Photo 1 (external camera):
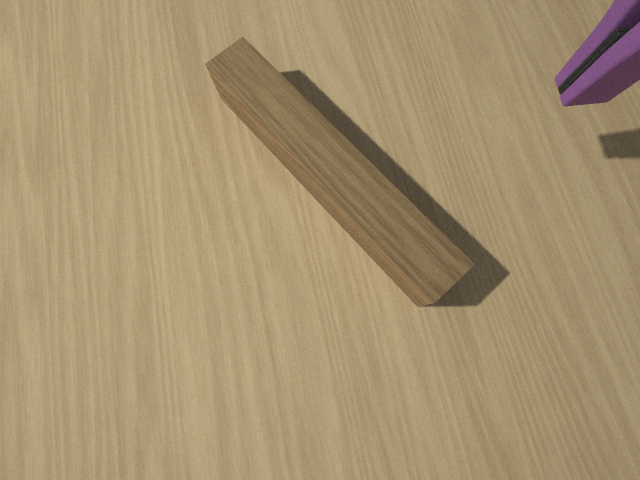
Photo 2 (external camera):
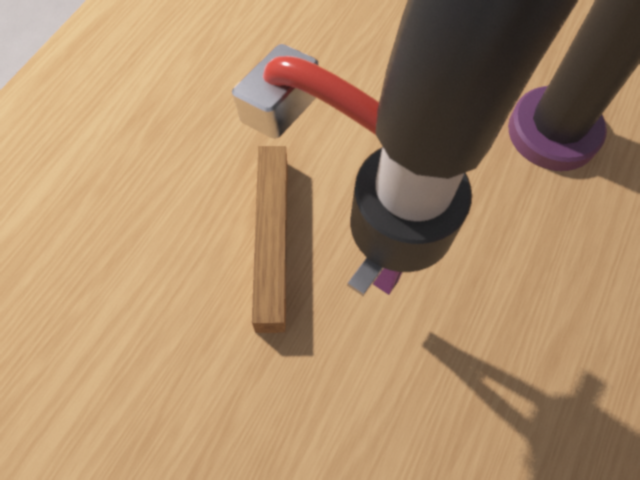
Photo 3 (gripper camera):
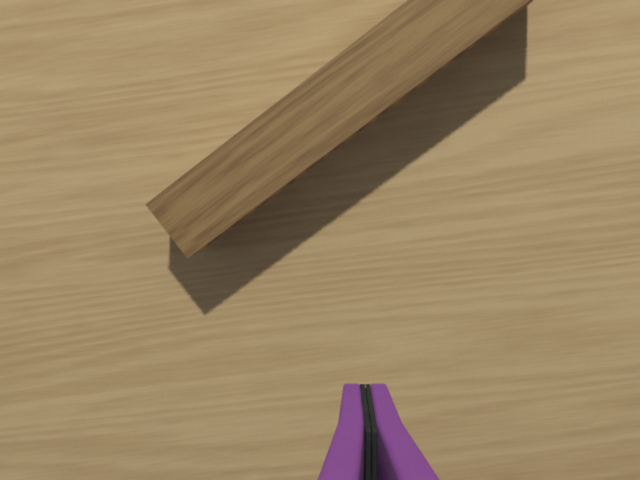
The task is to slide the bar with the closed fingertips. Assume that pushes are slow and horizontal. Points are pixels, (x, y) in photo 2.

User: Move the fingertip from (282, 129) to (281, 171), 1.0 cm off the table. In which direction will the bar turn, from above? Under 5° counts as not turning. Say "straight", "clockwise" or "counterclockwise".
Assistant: straight
